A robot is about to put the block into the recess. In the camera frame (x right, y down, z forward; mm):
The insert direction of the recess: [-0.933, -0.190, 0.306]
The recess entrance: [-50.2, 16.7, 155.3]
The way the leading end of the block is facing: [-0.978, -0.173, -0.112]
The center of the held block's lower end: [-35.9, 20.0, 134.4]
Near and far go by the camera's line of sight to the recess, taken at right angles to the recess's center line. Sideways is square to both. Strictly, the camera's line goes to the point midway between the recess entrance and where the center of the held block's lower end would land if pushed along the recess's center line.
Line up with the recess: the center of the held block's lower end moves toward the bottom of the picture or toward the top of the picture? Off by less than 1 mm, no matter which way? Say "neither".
Up
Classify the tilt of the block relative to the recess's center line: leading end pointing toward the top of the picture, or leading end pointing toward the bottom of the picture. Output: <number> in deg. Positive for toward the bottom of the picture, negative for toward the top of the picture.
6
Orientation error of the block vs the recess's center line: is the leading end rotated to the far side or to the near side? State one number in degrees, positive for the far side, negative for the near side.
-24
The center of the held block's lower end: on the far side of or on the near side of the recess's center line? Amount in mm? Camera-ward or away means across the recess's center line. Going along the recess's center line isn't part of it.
14.9 mm to the near side
